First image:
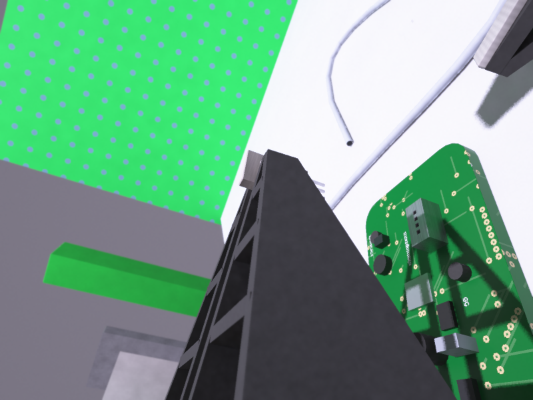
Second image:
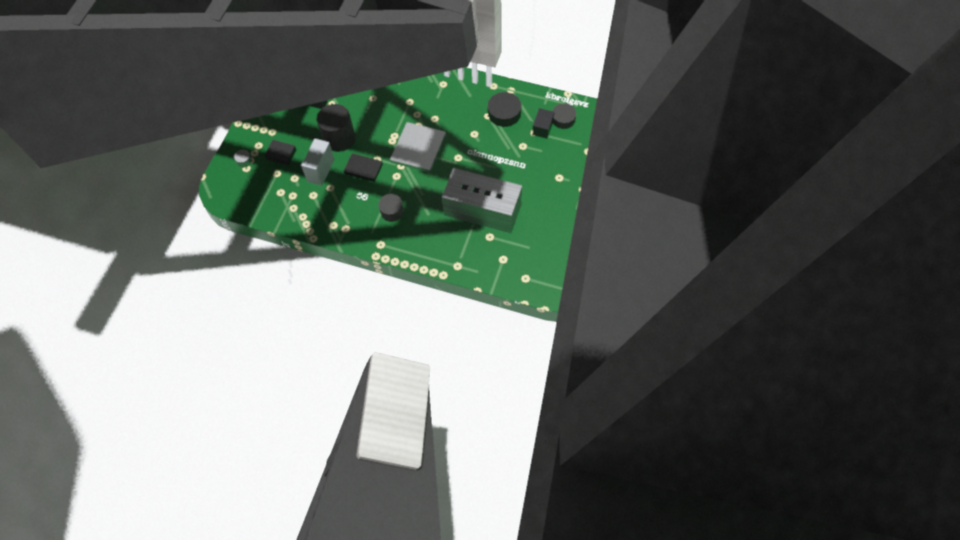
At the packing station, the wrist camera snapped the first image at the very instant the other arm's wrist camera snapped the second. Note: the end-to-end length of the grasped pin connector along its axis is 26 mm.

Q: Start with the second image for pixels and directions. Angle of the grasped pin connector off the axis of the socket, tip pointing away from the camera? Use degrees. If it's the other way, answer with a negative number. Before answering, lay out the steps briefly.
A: If it were straight, the grasped pin connector would be seen about 40° from end-on
It's seen about 40° from end-on
Its back end leans 40 - 40 = 0°
So: 0
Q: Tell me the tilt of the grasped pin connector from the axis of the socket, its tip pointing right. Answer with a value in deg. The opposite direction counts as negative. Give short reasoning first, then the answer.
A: Tip at [468, 79]
10 mm back along its center line: [465, 39]
If it were straight, that would be at [465, 39]
The difference has a component of 0.0 px right
At about 6.18 px/mm, that's 0.0 / 6.18 = 0.0 mm
Its back end leans asin(0.0 / 10) = 0° that way
So: 0
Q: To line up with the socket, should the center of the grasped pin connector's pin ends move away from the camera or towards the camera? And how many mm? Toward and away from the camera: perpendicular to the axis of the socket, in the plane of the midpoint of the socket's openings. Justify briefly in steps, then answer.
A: The second image: tip at [468, 79], socket at [481, 191]
The first image: tip at [324, 195], socket at [416, 221]
Let g be the gap along the axis, d the offset away from the second image's camera, and s the offset to the right in the second image
s ≈ -1.4 mm
In the second image it looks 19.2 mm out along the axis: 0.54 g + 0.84 d + 0.01 s = 19.2
In the first image it looks 26.5 mm out along the axis: 0.79 g + 0.27 d + 0.55 s = 26.5
Solving: g = 34.2 mm, d = 0.9 mm
So: Towards, 0.9 mm
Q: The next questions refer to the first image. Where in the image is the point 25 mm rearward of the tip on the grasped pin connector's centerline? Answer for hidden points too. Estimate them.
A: [247, 168]
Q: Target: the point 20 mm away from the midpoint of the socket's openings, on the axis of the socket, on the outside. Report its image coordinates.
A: [364, 203]
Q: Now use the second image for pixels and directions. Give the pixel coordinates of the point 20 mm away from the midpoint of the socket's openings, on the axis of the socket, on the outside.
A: [479, 133]
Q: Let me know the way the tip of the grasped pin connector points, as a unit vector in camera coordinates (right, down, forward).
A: [0.03, 0.45, 0.89]
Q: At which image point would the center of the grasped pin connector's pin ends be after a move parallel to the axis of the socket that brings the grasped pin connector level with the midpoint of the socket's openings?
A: [475, 187]
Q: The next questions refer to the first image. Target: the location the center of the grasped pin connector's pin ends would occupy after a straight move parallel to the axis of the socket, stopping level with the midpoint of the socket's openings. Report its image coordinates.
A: [416, 226]
